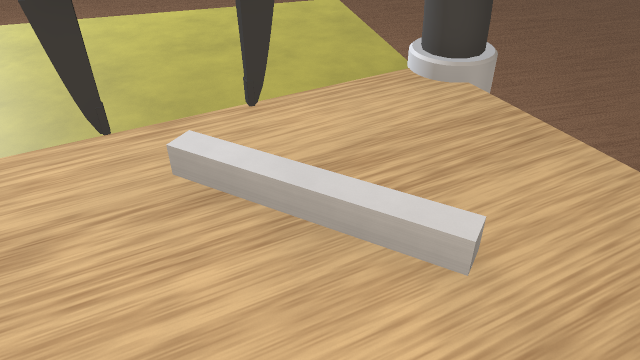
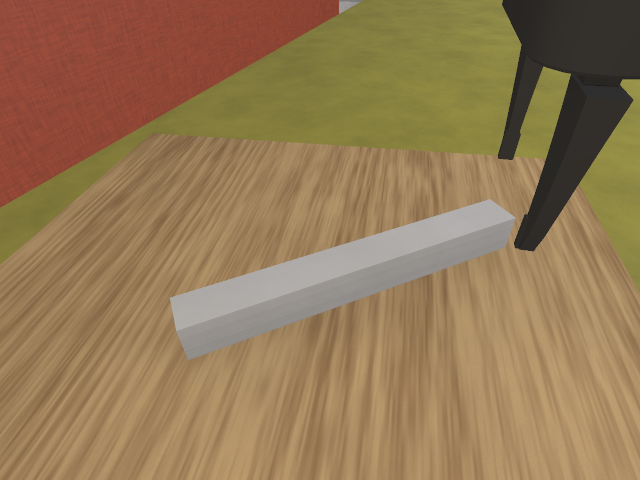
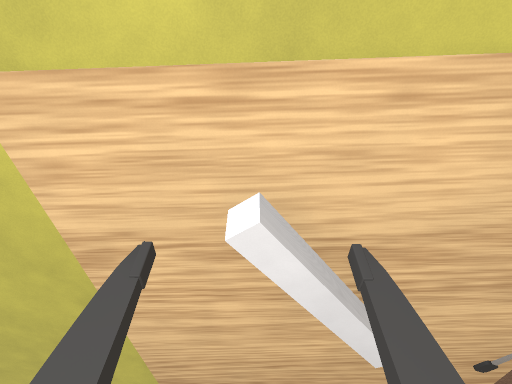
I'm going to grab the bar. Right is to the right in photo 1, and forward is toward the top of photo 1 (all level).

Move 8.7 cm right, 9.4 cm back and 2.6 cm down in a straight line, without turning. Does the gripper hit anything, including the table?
Yes
